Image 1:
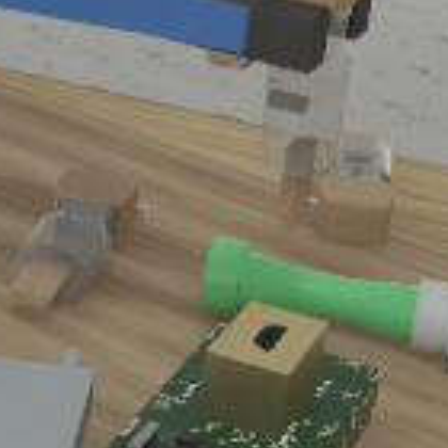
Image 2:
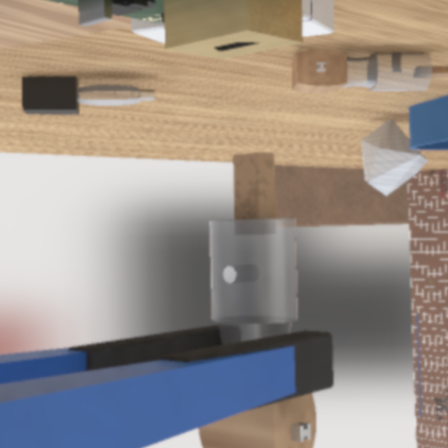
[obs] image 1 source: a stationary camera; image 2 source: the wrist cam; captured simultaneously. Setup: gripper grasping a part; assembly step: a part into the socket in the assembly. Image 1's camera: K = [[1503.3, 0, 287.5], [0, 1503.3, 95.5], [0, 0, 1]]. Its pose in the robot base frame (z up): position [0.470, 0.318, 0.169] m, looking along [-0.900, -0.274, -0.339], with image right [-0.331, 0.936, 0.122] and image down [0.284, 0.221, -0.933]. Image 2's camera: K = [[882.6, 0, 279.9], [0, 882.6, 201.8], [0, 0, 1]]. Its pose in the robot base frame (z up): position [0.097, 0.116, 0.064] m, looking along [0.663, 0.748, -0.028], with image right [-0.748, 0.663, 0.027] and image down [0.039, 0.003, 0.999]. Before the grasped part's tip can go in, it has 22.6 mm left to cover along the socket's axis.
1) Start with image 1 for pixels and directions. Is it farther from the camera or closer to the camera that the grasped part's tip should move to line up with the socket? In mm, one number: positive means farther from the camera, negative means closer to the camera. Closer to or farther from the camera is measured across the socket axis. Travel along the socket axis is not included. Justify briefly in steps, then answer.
Image 1: tip at (289, 222), socket at (269, 336)
Image 2: tip at (250, 154), socket at (233, 45)
Let g be the gap along the axis, d the offset away from image 1's camera, and s the offset to the right in image 1
s ≈ 1.0 mm
In image 1 it looks 21.7 mm out along the axis: 0.88 g + 0.48 d = 21.7
In image 2 it looks 21.5 mm out along the axis: 0.98 g - 0.18 d + 0.1 s = 21.5
Solving: g = 22.5 mm, d = 3.9 mm
=> -3.9

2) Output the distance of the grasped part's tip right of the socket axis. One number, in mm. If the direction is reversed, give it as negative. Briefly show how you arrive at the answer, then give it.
Tip at (289, 222), socket at (269, 336)
Gap along the axis ≈ 22.6 mm
Pushed straight in, it lands at (275, 327)
Its miss has a component of 5.2 px right
Scale that way ≈ 5.14 px/mm
Offset = 5.2 / 5.14 = 1.0 mm
=> 1.0

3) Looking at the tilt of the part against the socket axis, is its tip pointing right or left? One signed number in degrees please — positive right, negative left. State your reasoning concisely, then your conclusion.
Tip at (289, 222)
30 mm back along its center line: (309, 75)
If it were straight, that would be at (309, 75)
The difference has a component of 0.4 px left
At about 5.44 px/mm, that's 0.4 / 5.44 = 0.1 mm
Its back end leans asin(0.1 / 30) = 0° that way
=> 0
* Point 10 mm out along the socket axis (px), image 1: (275, 290)
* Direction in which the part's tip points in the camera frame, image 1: [-0.12, 0.93, 0.34]
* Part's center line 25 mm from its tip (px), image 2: (253, 278)
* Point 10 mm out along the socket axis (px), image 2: (234, 94)
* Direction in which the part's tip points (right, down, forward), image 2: [-0.03, -1.00, 0.03]
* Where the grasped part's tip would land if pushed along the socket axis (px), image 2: (247, 42)
